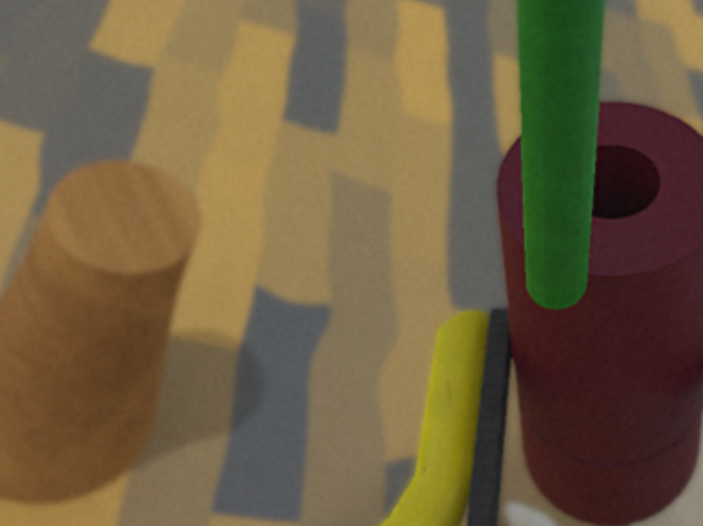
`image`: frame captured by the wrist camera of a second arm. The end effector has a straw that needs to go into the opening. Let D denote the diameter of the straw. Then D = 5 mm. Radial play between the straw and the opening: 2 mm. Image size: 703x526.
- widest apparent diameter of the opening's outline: 98 px
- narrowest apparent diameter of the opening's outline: 74 px
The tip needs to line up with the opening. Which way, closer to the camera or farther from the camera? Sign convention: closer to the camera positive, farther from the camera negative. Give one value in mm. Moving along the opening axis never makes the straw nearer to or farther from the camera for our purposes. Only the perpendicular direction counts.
-12.1
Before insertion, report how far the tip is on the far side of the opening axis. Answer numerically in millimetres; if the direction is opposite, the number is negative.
-12.1
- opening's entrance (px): (611, 180)
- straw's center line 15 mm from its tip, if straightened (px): (549, 152)
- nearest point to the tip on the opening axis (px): (611, 167)
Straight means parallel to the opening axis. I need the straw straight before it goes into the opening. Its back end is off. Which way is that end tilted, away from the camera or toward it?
Toward the camera.
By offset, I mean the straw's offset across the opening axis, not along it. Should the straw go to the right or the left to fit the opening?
It should go to the right.
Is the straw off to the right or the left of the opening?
It's off to the left.
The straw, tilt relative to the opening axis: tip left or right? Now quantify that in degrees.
2° left
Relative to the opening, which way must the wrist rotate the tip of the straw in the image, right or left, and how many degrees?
Right, 2 degrees
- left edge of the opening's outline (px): (561, 182)
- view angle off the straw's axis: 25°
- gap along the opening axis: 1.8 mm
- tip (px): (556, 280)
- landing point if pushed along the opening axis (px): (557, 293)
